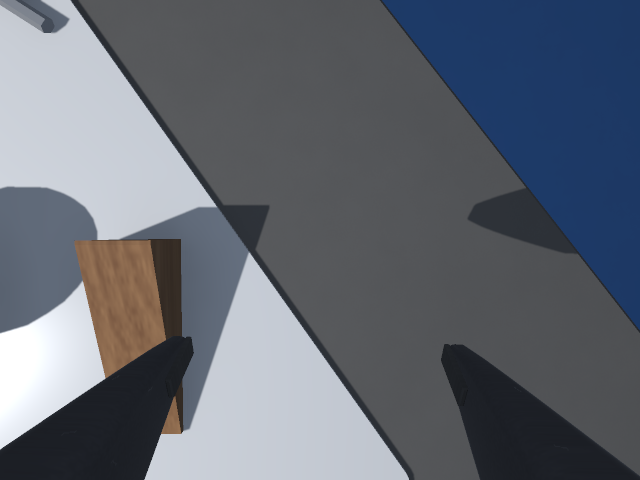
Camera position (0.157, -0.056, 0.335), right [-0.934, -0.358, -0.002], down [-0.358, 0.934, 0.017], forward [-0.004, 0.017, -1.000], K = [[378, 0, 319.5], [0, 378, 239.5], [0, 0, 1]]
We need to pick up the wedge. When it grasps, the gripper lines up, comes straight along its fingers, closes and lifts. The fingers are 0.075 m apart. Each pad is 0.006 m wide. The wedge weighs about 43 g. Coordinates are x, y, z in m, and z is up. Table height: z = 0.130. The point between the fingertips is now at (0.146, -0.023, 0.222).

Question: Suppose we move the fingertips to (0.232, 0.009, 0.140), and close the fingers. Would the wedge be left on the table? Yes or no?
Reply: No
